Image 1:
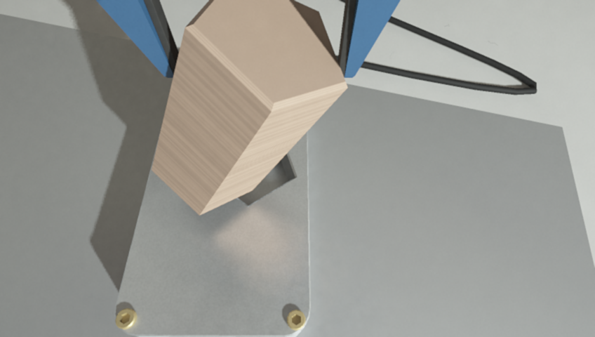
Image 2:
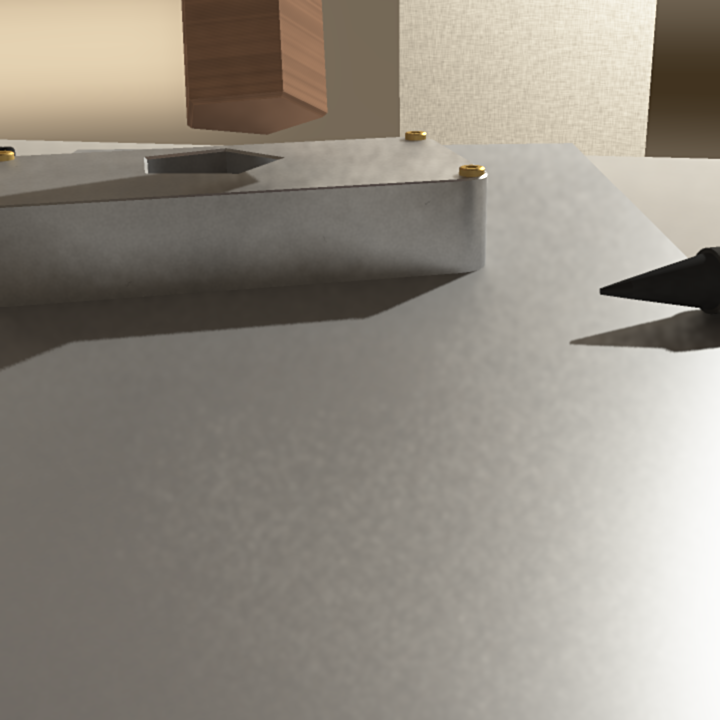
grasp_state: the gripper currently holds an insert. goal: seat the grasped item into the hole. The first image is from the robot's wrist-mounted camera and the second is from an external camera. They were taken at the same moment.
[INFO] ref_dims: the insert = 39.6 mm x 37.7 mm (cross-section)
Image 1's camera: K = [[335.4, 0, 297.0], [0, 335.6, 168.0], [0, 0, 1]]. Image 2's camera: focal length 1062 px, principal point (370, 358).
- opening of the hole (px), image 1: (251, 162)
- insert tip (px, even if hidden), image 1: (206, 167)
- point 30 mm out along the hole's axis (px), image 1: (246, 122)
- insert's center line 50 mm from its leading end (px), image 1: (245, 95)
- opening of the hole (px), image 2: (208, 161)
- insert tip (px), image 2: (251, 117)
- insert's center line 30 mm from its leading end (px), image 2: (246, 7)
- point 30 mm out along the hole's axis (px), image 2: (200, 53)
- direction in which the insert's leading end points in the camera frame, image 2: [0.05, 1.00, -0.04]
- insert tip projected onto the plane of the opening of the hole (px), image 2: (254, 169)
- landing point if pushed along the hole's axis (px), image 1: (212, 183)
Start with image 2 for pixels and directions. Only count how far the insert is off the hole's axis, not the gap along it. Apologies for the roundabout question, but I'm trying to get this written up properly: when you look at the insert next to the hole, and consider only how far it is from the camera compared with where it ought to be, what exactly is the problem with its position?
It's too close to the camera
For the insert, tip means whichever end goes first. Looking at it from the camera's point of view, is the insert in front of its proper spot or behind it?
front
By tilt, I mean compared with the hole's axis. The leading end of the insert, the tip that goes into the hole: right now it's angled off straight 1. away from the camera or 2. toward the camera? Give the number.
2
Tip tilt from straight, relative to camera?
23.3° toward the camera.
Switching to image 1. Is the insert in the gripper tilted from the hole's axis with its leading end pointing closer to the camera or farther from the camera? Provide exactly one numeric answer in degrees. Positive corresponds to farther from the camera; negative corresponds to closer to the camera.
9.5
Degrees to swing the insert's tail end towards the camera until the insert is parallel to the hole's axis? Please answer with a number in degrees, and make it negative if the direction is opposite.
-9.5
